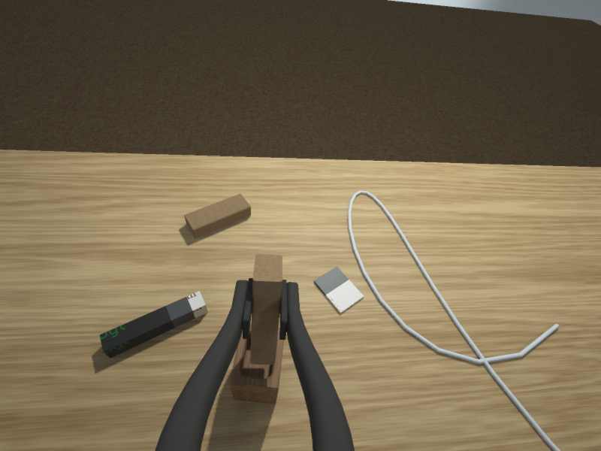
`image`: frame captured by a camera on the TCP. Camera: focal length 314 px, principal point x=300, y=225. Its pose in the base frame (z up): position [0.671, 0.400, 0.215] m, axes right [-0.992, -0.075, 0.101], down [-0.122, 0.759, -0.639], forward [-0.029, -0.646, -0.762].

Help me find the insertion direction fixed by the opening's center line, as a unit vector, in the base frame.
[0.00, 0.00, -1.00]
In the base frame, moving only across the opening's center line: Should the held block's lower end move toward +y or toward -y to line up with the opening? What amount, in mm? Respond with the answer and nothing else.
-y, 0.1 mm
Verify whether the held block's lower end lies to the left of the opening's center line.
no
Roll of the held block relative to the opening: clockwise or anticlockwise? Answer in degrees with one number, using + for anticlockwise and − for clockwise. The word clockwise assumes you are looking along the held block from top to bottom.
5
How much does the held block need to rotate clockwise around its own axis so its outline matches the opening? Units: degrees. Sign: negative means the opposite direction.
5
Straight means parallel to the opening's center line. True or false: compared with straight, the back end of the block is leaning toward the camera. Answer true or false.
false
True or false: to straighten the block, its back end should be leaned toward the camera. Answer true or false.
true
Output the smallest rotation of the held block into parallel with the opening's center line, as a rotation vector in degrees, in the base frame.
[-21, -1, 0]
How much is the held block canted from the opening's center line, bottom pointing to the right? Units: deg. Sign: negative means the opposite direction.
-1
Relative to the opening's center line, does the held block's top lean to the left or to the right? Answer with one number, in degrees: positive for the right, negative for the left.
1
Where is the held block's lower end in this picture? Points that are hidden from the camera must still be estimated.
x=263, y=348
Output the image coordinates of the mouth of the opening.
x=259, y=353
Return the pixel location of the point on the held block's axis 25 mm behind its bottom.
x=265, y=312
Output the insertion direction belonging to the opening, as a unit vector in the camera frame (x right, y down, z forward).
[-0.10, 0.64, 0.76]
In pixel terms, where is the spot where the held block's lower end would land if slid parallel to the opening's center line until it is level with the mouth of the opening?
x=263, y=354
